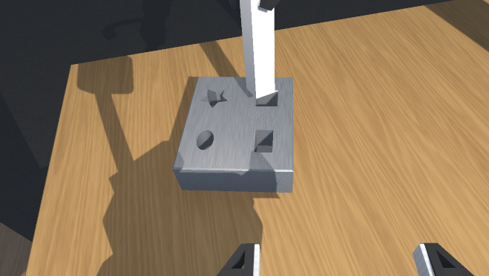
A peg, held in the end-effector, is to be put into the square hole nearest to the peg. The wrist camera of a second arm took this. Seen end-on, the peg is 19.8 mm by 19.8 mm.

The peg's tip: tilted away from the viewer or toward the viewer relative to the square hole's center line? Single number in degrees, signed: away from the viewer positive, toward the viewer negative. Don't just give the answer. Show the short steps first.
If it were straight, the peg would be seen about 47° from end-on
It's seen about 55° from end-on
Its top leans 55 - 47 = 8° away from the viewer, so its tip points toward the viewer
So: -8
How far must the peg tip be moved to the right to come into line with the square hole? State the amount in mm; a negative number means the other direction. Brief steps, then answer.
Tip at [260, 91], square hole at [266, 98]
Gap along the axis ≈ 10.8 mm
Pushed straight in, it lands at [261, 99]
Its miss has a component of 5.7 px to the left
Scale that way ≈ 1.02 px/mm
Offset = 5.7 / 1.02 = 5.6 mm
So: 5.6
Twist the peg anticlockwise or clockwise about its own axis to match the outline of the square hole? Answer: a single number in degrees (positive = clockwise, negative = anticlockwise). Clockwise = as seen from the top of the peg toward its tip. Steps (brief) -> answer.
Across its tip, its midline runs from [252, 93] to [268, 88]
Matched to the square hole, that would run from [251, 91] to [269, 91]
So it's rolled about 32° anticlockwise
So: 32
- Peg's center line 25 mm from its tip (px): [259, 68]
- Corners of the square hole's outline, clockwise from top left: [257, 90], [277, 91], [277, 105], [255, 105]
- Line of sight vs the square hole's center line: 46°
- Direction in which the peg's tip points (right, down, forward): [0.01, 0.73, 0.68]
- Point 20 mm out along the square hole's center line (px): [266, 82]
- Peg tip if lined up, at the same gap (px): [266, 89]
